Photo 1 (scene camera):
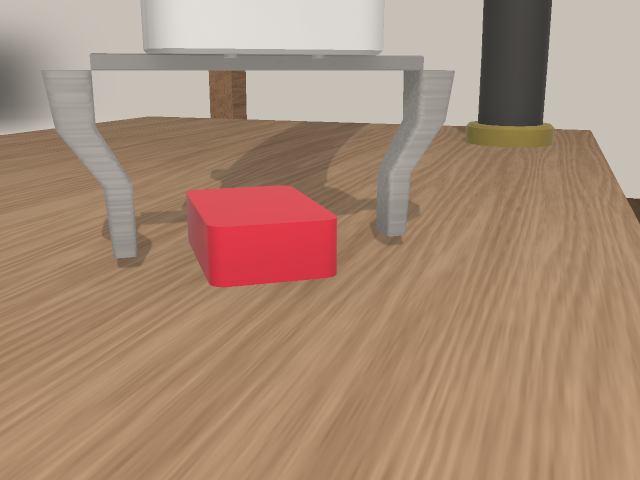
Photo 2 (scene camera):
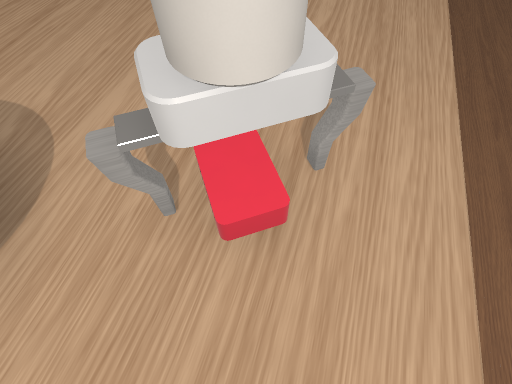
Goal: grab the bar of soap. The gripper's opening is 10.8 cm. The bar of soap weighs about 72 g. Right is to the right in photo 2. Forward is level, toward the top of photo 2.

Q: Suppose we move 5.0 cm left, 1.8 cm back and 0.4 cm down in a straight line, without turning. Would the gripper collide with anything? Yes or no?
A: Yes
